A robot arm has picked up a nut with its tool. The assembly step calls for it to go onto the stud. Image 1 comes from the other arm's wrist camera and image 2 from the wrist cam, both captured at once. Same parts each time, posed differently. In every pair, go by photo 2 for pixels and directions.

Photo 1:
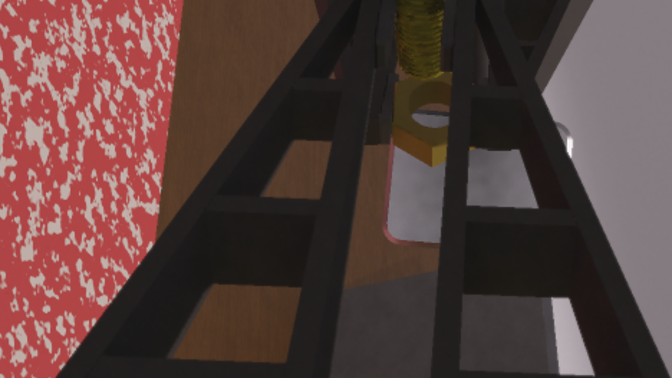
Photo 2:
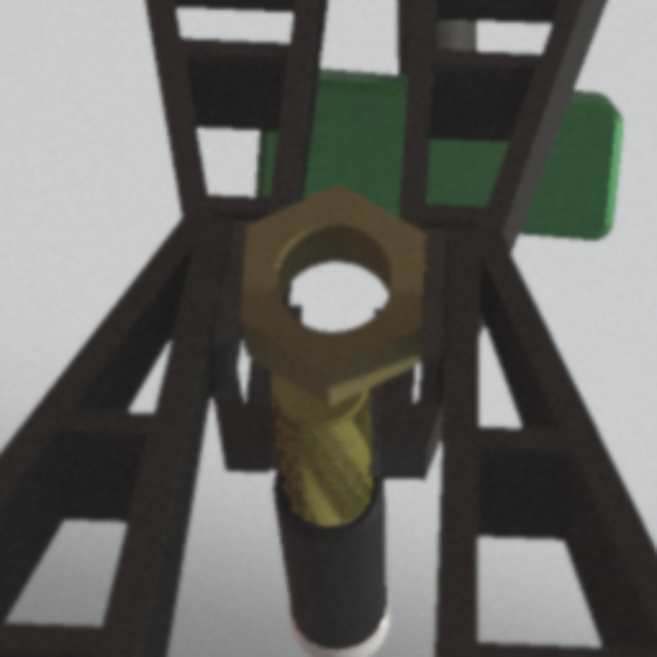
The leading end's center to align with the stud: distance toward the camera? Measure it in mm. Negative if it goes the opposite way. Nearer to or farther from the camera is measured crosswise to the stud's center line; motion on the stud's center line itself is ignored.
0.2
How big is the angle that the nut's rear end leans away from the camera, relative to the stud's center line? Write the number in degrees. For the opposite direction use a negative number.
0
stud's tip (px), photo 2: [319, 380]
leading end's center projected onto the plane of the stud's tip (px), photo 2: [339, 376]
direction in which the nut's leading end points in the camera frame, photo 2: [-0.01, 0.40, 0.92]

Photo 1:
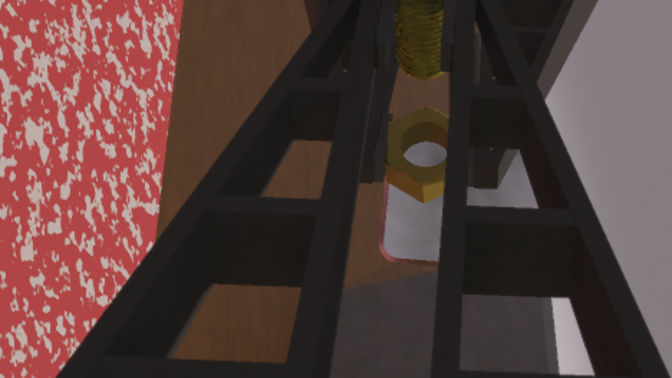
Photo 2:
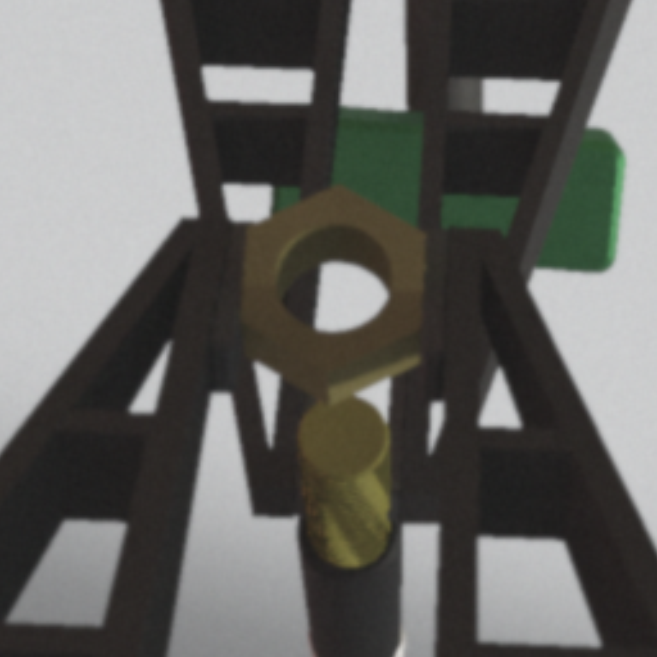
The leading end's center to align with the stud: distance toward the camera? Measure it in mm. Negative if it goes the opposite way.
0.0
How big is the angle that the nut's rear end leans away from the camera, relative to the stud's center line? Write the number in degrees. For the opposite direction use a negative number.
0
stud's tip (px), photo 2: [343, 435]
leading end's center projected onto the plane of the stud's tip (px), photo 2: [343, 435]
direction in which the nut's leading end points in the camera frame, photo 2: [-0.01, 0.40, 0.92]

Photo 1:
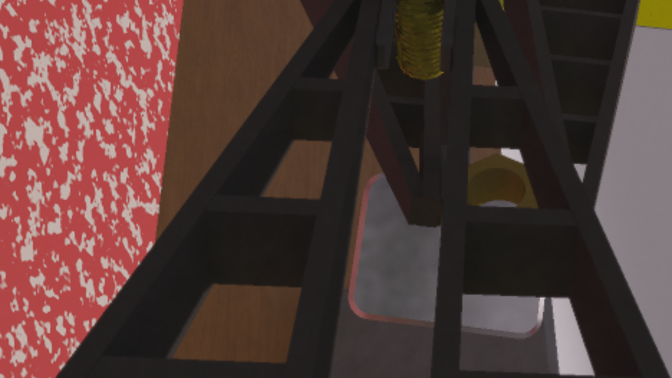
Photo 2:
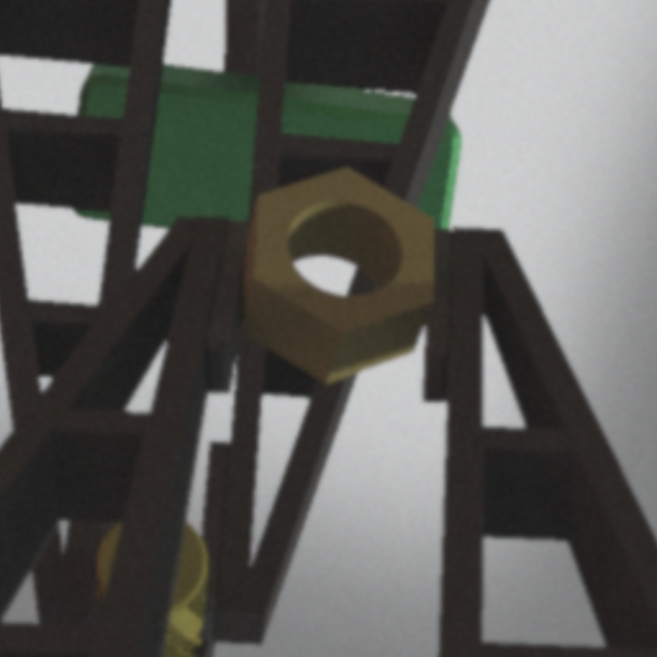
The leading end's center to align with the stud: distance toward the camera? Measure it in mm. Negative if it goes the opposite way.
20.3
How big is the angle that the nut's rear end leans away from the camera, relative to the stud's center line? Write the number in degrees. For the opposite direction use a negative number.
16
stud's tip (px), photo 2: [152, 561]
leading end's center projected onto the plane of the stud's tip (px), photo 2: [326, 312]
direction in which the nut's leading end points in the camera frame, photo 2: [-0.22, 0.57, 0.79]

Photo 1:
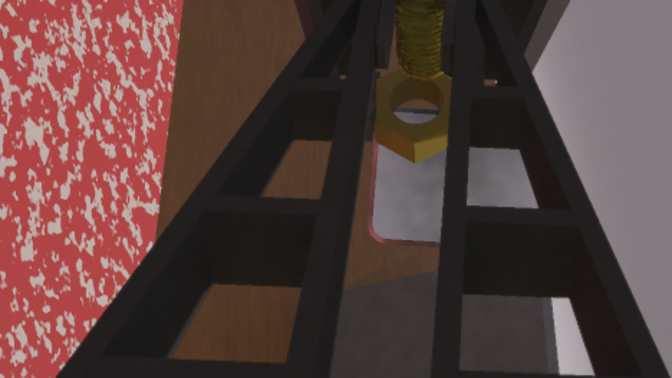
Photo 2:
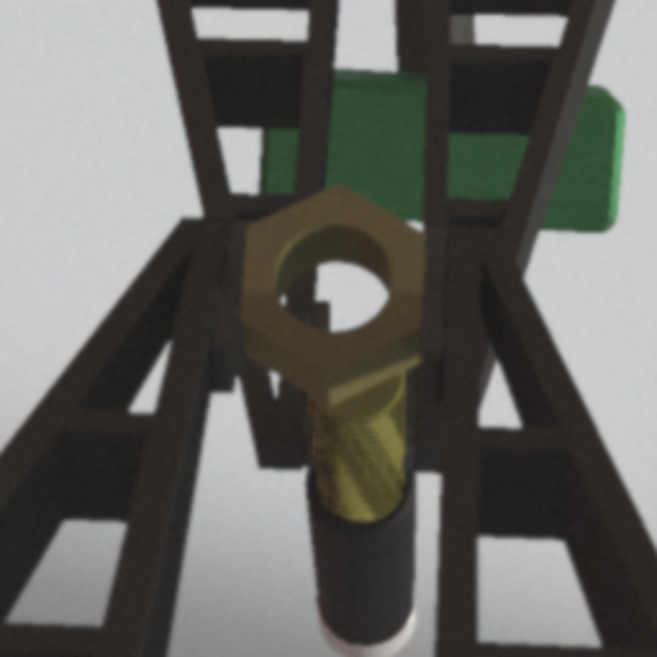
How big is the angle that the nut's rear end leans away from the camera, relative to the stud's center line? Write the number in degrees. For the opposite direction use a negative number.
0
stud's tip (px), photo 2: [356, 375]
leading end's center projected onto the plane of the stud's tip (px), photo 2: [339, 375]
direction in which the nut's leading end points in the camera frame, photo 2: [-0.01, 0.40, 0.92]

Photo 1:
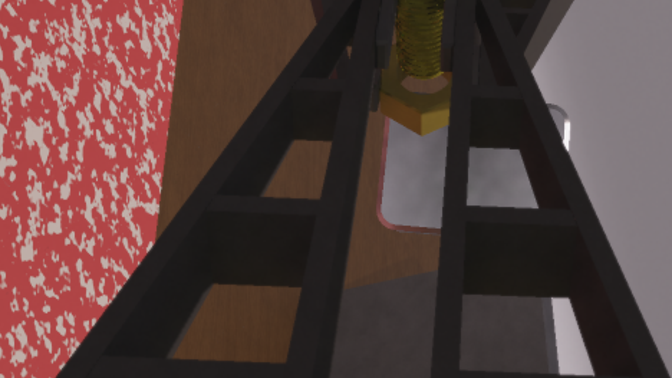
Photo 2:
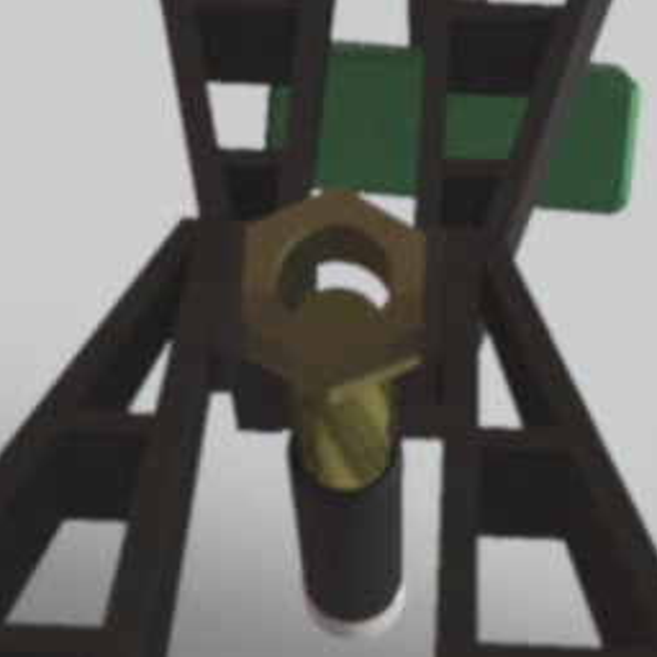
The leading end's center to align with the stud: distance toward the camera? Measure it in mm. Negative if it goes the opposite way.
-0.1
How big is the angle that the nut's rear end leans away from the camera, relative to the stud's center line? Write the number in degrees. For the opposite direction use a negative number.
0
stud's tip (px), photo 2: [337, 331]
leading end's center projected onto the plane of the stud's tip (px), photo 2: [337, 332]
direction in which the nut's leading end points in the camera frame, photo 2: [-0.01, 0.40, 0.92]
